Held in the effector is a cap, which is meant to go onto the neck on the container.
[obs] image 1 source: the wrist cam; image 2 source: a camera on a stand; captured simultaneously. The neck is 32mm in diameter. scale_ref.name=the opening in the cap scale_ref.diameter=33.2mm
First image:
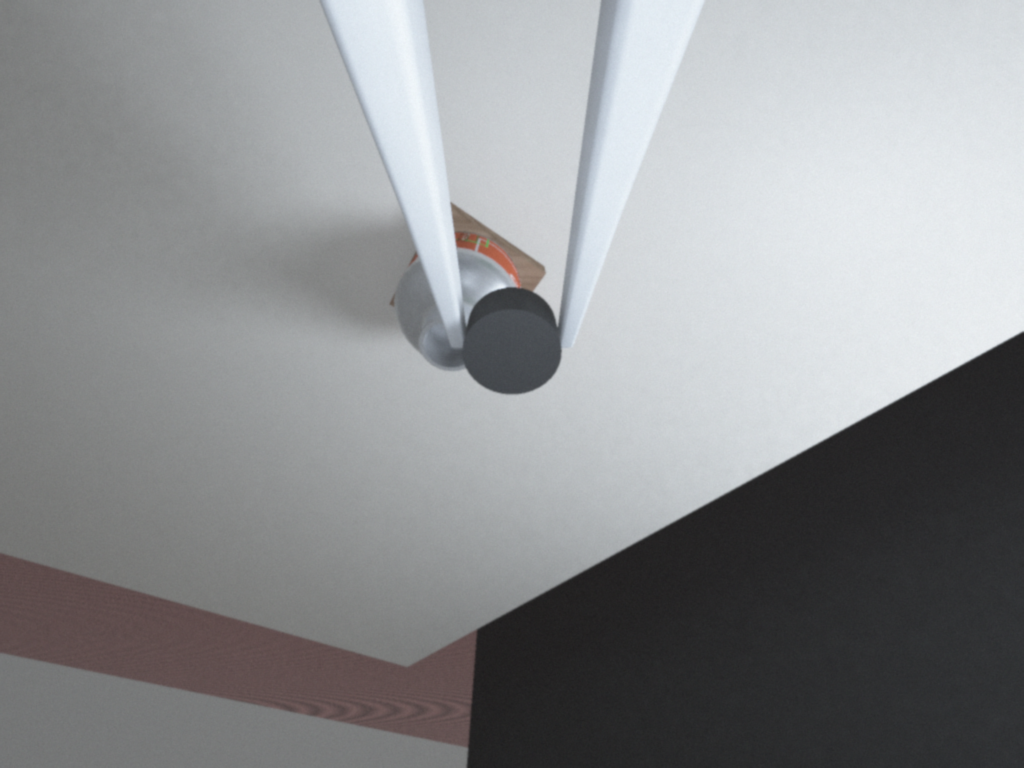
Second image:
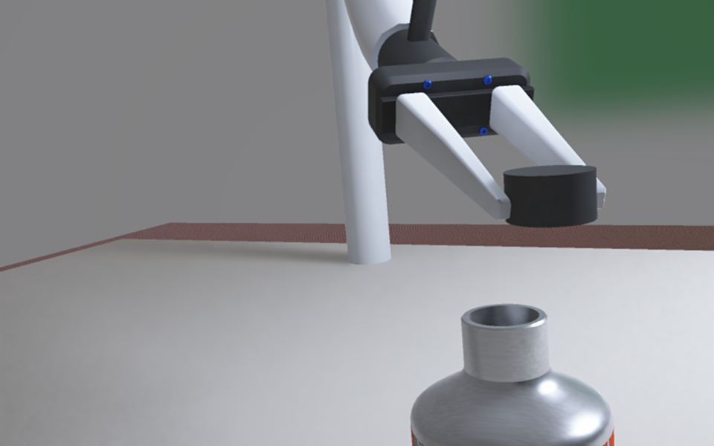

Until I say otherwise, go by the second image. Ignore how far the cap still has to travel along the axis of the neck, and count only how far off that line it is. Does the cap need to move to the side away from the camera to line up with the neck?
No
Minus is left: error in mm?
20 mm
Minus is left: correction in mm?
-20 mm
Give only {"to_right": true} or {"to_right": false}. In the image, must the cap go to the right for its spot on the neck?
{"to_right": false}
